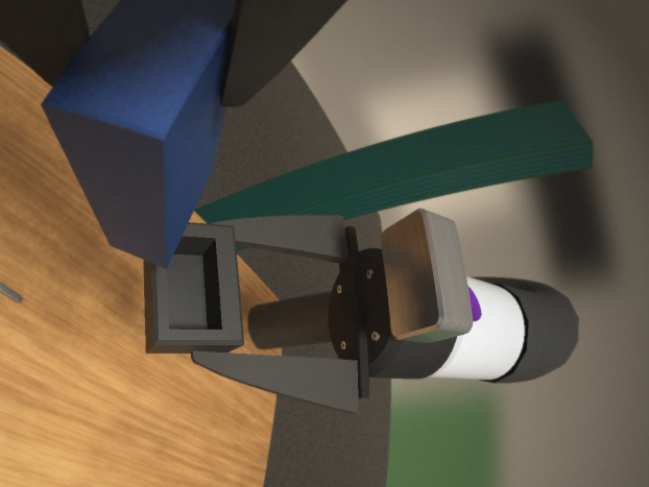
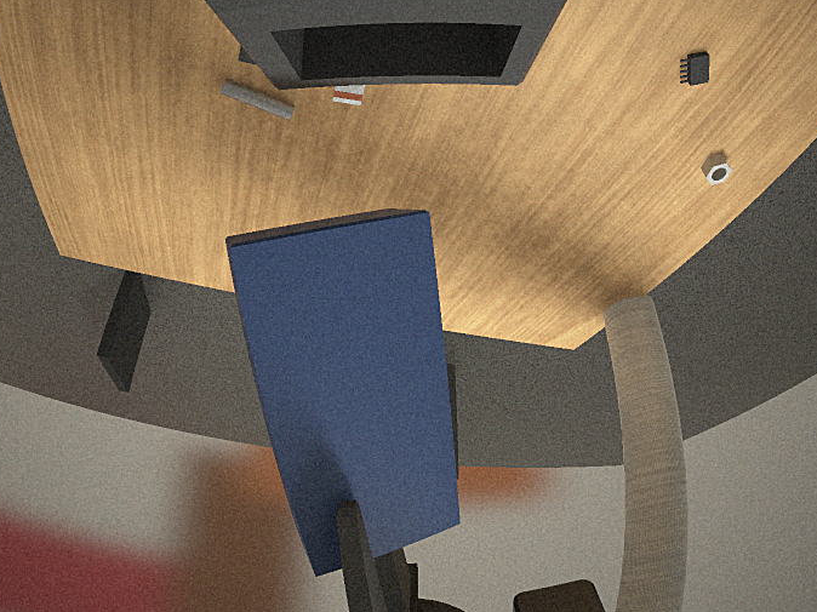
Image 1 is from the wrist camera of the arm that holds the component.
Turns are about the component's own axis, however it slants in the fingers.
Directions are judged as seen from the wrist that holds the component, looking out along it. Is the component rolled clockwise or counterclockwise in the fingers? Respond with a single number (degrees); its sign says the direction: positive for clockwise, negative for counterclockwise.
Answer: 25
